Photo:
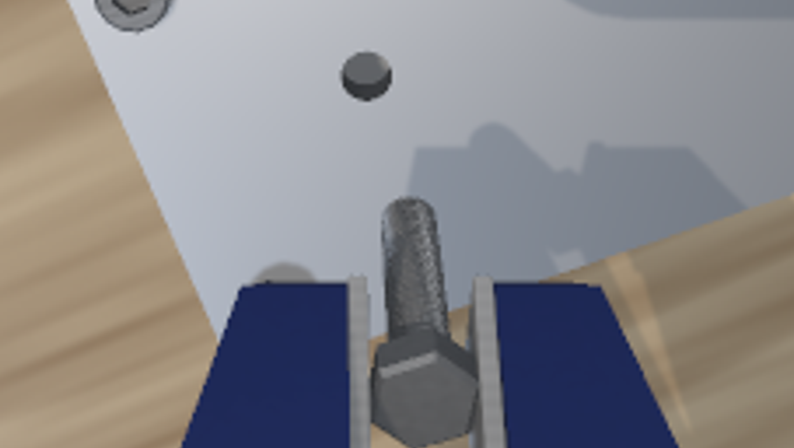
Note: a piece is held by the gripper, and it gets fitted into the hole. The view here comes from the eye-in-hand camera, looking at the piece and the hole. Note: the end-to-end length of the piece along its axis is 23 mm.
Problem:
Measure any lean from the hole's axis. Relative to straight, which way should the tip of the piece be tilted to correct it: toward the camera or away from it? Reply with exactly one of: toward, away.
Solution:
away
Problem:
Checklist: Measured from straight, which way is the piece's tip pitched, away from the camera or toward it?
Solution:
The tip is pitched 8° toward the camera.
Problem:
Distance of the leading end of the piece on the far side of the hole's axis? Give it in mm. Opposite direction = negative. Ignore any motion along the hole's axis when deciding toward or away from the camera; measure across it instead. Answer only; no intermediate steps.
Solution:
2.1
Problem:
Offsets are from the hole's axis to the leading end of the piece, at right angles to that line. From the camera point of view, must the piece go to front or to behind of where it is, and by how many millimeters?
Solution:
To front, 2.1 mm
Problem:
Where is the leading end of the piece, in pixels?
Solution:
(408,220)
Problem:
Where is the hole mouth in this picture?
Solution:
(366,76)
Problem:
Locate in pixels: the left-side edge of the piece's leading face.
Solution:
(380,223)
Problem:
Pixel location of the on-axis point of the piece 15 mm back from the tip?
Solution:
(418,336)
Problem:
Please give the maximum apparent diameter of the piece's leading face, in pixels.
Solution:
57 px
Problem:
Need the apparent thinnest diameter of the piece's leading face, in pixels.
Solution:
50 px
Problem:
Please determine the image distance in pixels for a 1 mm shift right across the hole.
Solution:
11.7
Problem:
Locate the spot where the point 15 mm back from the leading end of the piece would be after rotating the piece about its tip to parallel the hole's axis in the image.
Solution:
(419,307)
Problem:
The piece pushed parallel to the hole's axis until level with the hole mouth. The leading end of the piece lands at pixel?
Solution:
(393,97)
